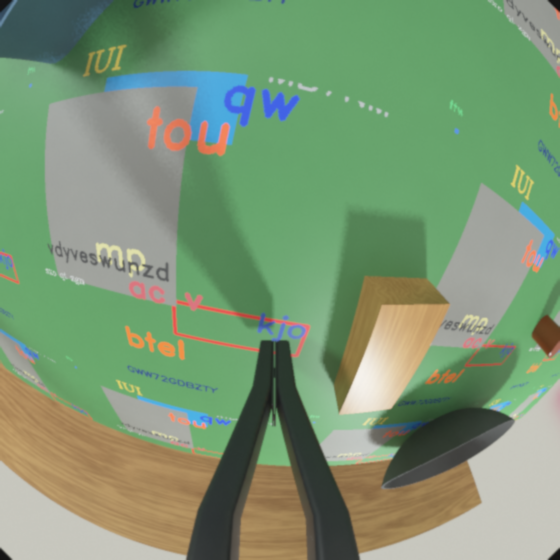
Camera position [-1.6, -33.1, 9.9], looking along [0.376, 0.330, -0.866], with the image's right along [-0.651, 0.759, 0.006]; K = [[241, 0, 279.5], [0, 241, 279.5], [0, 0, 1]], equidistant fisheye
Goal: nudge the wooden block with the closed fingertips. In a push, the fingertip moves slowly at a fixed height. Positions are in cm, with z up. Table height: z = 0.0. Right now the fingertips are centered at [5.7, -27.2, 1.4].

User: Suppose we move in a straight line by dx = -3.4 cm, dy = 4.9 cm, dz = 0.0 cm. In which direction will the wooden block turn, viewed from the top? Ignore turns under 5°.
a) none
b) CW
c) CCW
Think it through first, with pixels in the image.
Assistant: The push goes from [274, 354] to [379, 356].
In the image, it goes mostly right.
The center of mass is at [382, 355].
The push's line passes through the center of mass.
Pushing right, through the center of mass, slides it with almost no turn.
Answer: a

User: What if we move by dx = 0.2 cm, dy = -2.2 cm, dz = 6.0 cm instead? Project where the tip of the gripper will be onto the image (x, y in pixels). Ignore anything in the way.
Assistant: [218, 454]

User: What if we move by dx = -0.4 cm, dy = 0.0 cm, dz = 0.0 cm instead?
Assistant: [279, 350]
